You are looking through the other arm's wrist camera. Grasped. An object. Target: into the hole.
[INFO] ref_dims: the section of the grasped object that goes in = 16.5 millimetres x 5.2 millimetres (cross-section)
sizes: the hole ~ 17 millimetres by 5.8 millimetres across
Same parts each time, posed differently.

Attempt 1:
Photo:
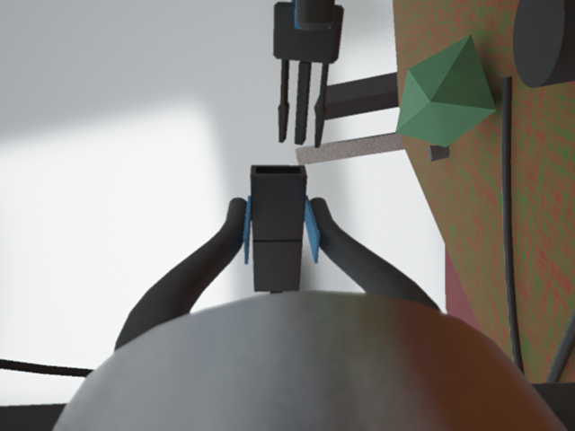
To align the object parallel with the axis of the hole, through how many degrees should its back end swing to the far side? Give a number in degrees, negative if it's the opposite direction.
0

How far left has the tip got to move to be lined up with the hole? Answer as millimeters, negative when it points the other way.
7.6
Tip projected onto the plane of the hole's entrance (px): (298, 167)
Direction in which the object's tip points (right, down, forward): [-0.04, 0.83, 0.55]

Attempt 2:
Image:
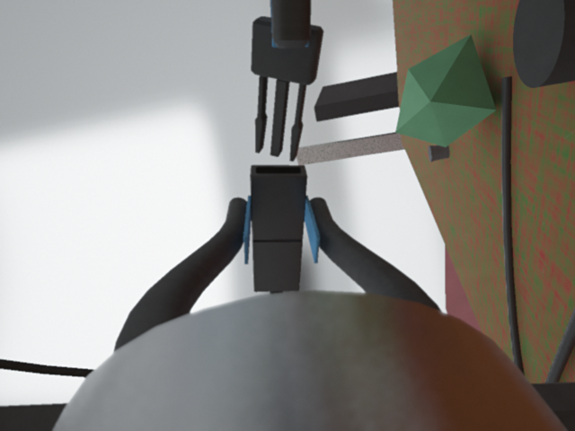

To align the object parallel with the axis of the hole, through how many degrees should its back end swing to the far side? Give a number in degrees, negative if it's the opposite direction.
7

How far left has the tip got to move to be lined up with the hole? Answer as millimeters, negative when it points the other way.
-0.9
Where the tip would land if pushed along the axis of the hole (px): (276, 167)
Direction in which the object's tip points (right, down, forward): [-0.10, 0.76, 0.64]

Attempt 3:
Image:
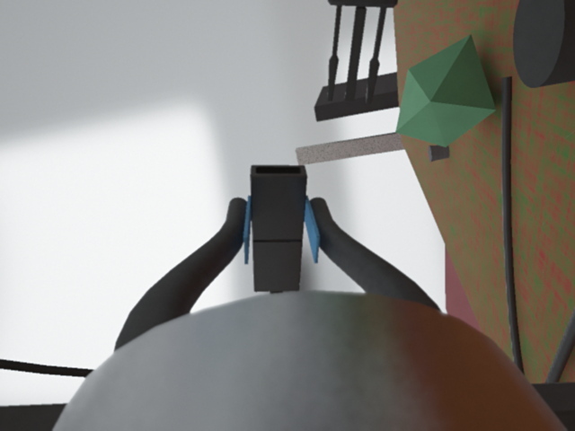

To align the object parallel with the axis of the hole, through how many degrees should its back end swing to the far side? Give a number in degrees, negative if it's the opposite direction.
0

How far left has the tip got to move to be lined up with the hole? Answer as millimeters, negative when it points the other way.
23.5
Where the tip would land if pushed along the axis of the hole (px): (340, 165)
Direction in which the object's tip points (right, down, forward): [-0.03, 0.83, 0.55]

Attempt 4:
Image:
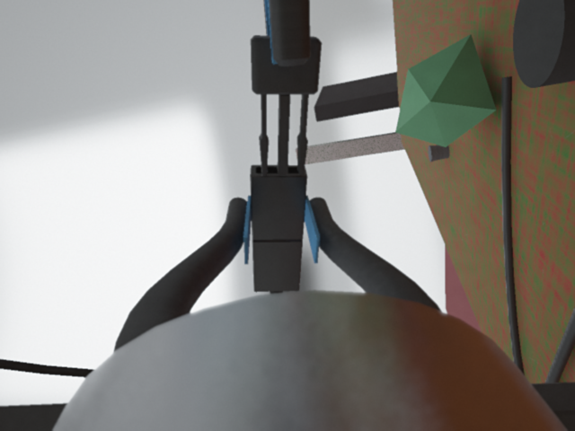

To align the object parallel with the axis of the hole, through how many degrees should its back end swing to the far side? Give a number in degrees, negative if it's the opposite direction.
0

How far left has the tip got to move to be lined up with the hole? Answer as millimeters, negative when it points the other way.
1.5
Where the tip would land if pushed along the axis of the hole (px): (282, 176)
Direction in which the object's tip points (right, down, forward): [-0.03, 0.83, 0.55]

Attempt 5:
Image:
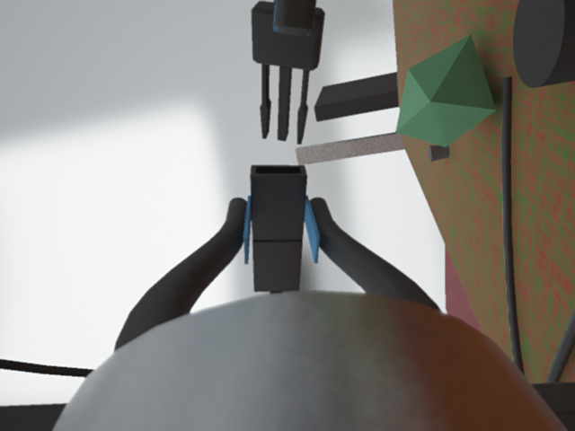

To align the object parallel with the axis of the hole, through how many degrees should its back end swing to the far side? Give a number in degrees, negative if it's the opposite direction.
14

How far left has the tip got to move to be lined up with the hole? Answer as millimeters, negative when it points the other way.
1.4
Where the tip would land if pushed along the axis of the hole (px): (282, 162)
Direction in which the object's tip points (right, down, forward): [-0.05, 0.67, 0.74]

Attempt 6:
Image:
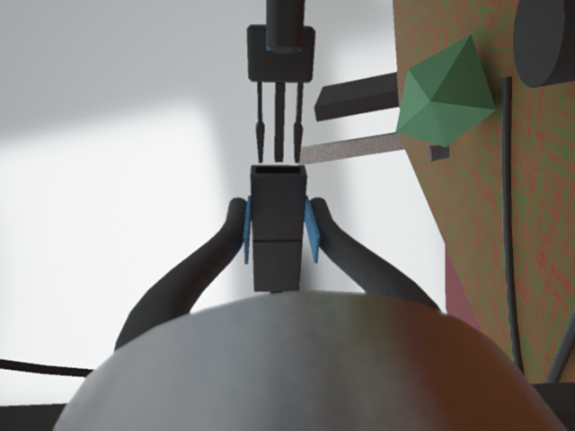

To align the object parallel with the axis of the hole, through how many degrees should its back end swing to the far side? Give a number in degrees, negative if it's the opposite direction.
0

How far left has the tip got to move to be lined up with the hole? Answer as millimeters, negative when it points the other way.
0.0
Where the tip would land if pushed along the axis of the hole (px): (278, 170)
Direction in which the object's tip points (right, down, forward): [-0.03, 0.83, 0.55]

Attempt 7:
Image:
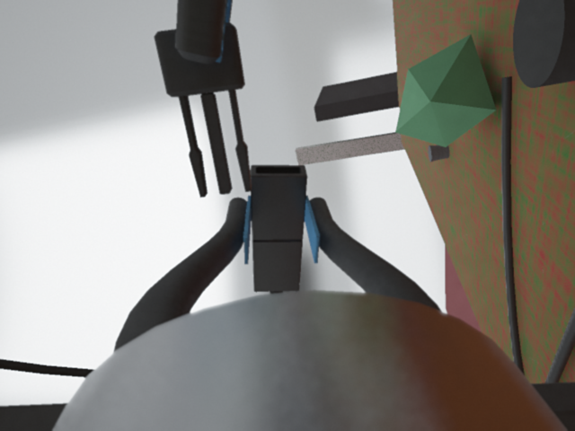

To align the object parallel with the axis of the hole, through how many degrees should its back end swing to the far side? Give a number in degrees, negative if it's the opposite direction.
-16

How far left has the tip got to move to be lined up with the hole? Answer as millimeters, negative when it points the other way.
-17.3
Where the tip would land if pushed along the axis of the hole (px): (227, 209)
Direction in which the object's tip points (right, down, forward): [0.12, 0.94, 0.32]
